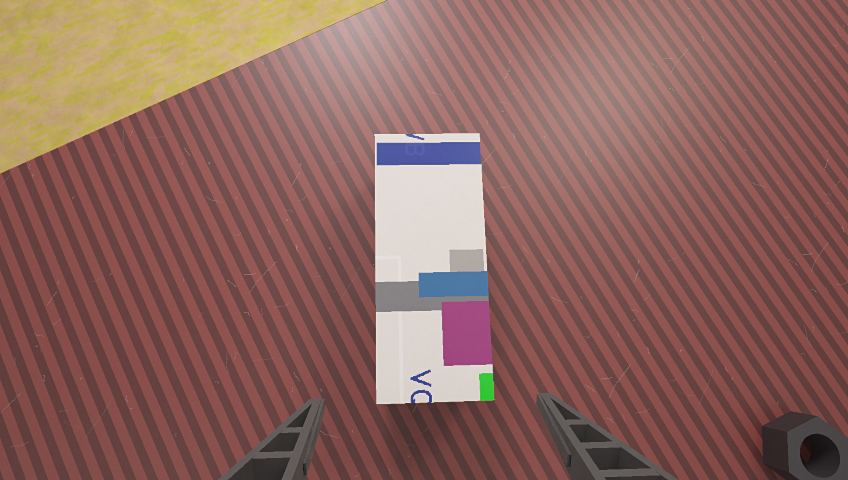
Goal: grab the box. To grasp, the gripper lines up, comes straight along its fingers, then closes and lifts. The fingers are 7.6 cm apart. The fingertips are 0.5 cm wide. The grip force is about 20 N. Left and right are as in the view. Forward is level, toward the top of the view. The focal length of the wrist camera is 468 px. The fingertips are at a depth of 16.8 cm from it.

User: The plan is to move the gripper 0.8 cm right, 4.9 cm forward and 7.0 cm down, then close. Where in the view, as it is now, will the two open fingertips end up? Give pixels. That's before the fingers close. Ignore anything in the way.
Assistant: (365, 287) and (509, 285)

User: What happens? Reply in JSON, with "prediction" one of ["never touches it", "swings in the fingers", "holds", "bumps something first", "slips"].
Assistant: {"prediction": "holds"}
